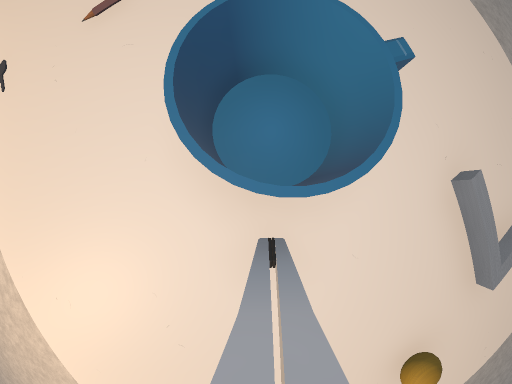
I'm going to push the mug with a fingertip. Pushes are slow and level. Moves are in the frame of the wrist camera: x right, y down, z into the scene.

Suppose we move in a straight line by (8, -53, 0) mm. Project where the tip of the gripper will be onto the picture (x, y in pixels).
(283, 155)

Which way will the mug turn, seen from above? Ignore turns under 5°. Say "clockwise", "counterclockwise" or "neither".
neither

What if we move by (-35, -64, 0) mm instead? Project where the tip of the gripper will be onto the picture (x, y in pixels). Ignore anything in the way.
(214, 137)

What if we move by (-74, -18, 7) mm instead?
(160, 210)

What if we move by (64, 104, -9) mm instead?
(353, 369)

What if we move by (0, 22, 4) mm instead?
(270, 272)
